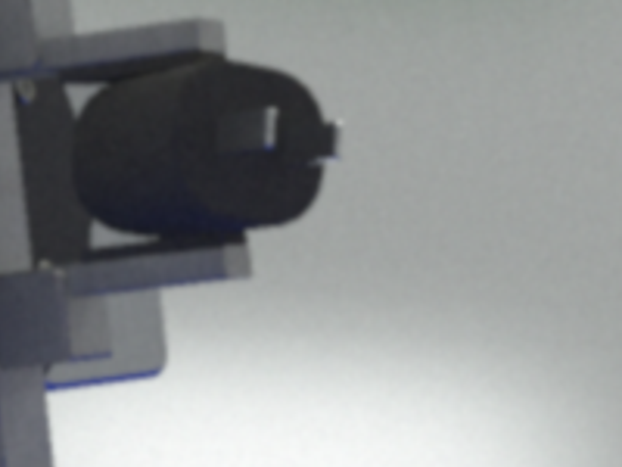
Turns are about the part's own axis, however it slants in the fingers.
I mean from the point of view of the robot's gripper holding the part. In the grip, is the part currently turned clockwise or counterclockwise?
Counterclockwise
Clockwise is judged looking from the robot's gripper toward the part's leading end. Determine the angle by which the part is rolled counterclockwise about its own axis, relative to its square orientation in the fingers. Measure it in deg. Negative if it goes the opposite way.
11.3
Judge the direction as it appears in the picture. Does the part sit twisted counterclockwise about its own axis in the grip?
No
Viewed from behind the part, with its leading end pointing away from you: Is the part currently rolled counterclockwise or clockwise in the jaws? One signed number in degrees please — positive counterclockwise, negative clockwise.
11.3
